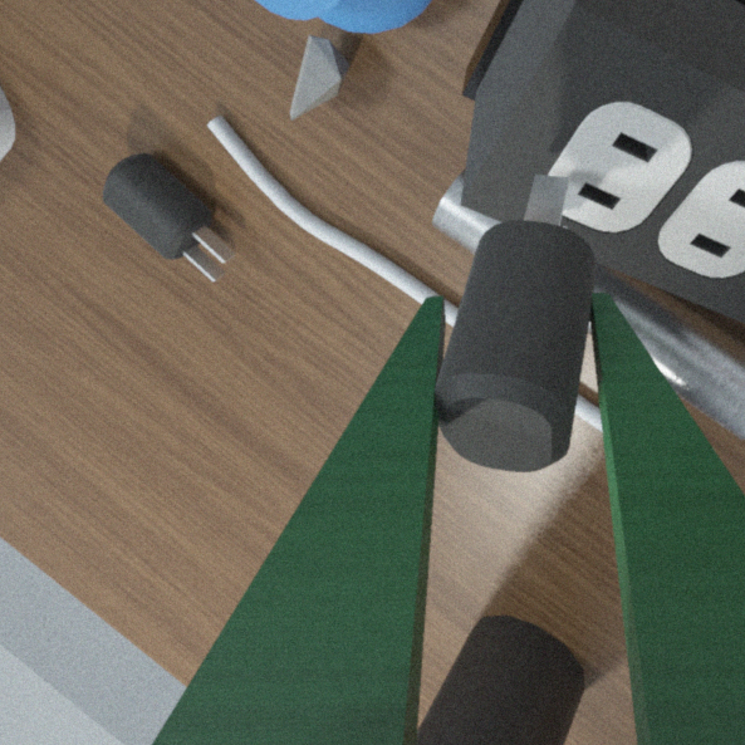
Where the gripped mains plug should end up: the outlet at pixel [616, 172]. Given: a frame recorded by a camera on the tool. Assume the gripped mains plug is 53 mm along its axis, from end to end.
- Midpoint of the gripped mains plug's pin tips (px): [552, 202]
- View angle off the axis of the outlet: 35.4°
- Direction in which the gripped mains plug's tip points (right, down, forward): [0.19, -0.76, 0.62]
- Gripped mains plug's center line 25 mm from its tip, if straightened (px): [551, 292]
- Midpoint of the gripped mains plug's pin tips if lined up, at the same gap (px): [617, 182]
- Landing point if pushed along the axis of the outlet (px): [552, 192]
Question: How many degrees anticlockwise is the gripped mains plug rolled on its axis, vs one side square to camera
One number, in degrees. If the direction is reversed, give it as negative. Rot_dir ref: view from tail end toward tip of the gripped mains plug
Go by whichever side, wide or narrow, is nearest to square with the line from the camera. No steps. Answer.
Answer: 8.8
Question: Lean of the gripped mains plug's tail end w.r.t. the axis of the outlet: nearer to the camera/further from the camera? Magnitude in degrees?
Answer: 4.6° further
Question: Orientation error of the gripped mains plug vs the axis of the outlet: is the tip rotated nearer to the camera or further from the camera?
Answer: Nearer
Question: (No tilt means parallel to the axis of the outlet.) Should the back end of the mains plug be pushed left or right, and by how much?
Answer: Right, 8.7°
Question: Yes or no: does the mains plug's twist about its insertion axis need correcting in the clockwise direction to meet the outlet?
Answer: Yes
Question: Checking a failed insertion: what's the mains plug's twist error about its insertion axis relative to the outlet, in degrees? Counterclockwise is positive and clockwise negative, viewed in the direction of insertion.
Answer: 27.8°
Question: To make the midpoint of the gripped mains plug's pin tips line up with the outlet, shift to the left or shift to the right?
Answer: Right
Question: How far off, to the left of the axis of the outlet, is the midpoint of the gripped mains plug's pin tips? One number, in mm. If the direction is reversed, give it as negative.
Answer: 12.5
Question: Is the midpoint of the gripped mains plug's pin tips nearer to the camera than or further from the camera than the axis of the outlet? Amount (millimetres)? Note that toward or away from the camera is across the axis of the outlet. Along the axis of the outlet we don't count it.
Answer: 3.9 mm further
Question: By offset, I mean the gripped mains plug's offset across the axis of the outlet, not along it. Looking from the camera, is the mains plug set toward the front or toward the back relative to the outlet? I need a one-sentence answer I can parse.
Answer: It is set toward the back.
